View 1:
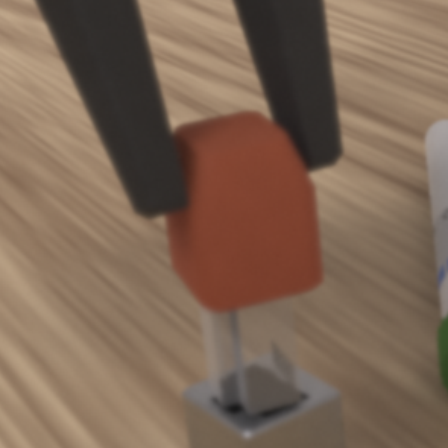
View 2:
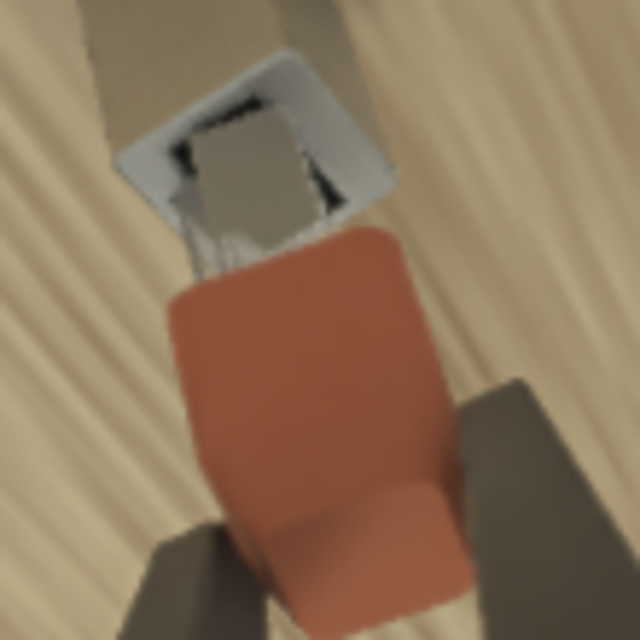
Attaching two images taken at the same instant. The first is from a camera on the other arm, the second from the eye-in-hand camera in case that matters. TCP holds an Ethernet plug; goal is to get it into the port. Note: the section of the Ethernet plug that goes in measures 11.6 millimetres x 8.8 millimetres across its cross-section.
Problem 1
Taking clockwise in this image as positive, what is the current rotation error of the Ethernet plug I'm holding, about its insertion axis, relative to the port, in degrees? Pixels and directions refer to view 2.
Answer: +16°
